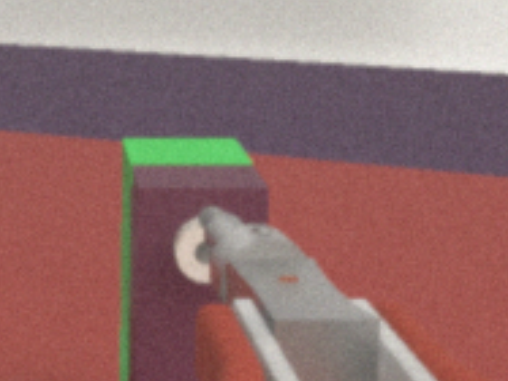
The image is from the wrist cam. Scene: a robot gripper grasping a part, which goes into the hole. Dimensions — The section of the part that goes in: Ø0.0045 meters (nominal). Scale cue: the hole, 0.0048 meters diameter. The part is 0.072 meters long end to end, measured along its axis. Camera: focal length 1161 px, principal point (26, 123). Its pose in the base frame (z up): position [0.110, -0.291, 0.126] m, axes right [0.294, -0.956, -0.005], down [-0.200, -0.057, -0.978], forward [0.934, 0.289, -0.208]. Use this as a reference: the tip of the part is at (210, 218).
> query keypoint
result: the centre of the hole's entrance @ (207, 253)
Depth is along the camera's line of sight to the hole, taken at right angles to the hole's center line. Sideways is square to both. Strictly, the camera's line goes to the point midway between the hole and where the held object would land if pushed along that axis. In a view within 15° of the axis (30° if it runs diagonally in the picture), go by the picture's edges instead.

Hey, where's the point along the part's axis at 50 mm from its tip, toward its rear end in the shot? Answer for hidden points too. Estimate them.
(279, 298)
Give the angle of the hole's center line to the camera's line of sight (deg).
20 degrees
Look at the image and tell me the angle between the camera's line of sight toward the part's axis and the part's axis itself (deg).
15 degrees
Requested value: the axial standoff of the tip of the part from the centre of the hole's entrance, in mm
11.1 mm
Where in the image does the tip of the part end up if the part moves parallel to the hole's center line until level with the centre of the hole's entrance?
(201, 200)
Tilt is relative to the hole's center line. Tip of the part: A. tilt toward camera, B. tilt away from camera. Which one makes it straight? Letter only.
A
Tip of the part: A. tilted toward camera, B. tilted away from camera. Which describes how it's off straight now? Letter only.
B
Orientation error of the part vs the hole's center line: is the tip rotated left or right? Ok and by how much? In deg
Left, 4 degrees
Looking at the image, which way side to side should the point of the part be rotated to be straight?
Right
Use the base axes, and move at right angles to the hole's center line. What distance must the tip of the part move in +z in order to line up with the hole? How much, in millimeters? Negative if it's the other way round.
-9.8
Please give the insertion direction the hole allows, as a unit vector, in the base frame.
[0.96, 0.28, 0.00]
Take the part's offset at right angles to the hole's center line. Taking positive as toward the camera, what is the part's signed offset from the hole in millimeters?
+9.4 mm
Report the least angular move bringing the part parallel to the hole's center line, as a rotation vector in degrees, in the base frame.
[1, -5, -2]
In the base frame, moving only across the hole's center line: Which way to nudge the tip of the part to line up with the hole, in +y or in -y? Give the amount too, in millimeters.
-y, 1.3 mm
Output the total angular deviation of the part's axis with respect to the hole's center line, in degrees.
5 degrees
